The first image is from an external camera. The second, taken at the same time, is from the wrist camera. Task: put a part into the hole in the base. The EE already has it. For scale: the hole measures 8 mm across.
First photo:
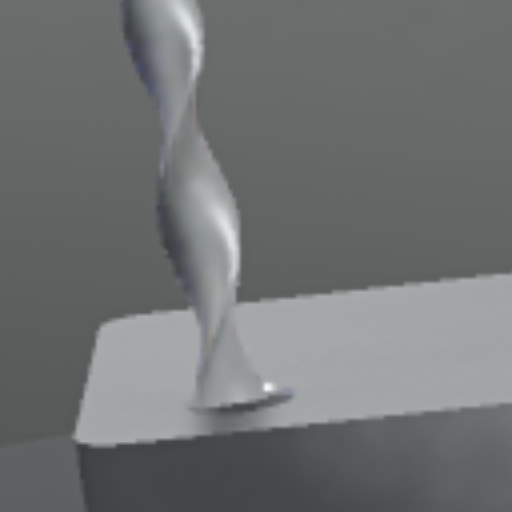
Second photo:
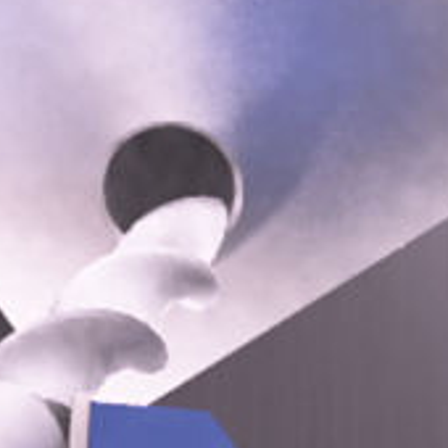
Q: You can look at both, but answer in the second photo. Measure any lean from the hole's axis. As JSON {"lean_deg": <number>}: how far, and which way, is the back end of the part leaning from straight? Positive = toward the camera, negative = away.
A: {"lean_deg": 8.2}

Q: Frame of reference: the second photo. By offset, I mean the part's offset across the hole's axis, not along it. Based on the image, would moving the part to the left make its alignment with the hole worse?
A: No

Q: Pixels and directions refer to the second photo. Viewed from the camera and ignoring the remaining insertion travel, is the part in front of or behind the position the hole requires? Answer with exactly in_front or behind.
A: behind

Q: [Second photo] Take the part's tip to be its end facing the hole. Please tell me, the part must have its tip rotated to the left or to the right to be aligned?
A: To the left.
